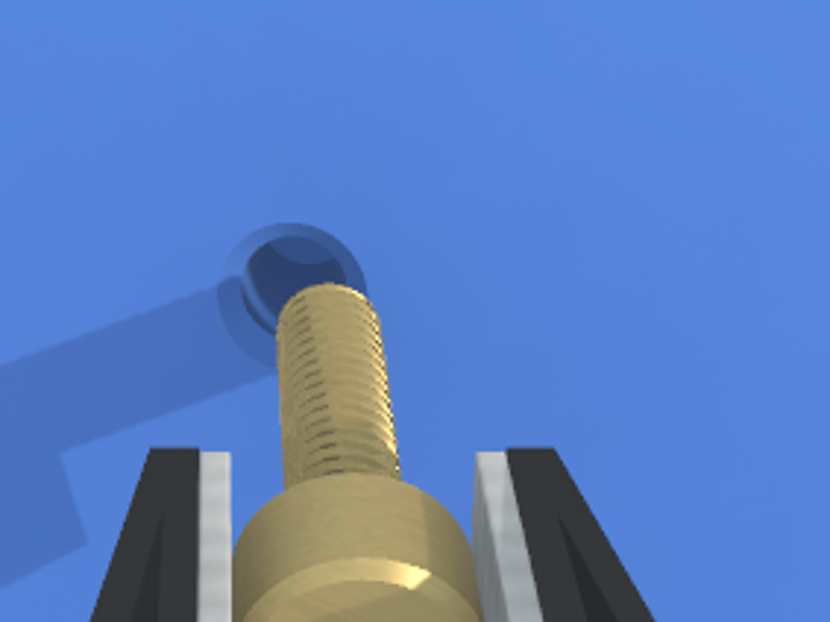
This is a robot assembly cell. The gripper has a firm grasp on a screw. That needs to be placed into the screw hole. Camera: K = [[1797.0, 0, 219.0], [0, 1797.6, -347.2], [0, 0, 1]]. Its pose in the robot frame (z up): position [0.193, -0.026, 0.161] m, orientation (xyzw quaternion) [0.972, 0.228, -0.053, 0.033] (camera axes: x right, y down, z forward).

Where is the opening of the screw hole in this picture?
[292, 297]
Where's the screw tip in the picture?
[328, 326]
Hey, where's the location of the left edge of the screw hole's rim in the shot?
[239, 286]
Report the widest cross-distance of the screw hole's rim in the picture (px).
109 px
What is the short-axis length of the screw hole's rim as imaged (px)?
103 px
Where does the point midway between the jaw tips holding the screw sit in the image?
[350, 545]
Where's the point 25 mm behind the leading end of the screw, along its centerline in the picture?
[351, 576]
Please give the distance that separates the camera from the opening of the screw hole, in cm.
14.8 cm
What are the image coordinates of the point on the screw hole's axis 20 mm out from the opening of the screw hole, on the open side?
[268, 416]
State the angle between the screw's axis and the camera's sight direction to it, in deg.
36 deg
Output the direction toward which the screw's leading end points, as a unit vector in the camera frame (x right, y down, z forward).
[0.00, -0.26, 0.97]
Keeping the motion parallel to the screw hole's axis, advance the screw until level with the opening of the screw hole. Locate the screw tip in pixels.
[330, 309]
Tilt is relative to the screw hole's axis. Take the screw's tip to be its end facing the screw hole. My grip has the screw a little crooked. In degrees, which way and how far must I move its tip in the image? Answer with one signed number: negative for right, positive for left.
-9°
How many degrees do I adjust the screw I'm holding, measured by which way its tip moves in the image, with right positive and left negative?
9°
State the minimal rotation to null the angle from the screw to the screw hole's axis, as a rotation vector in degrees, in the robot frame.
[-8, -12, 0]
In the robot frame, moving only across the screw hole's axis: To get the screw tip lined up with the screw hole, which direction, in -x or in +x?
-x
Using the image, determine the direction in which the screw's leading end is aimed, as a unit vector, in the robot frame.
[-0.20, 0.14, -0.97]
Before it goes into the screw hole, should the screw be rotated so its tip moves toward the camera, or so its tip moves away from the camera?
It should be rotated so its tip moves away from the camera.
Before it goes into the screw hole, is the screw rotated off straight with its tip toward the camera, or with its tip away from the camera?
It's rotated with its tip toward the camera.
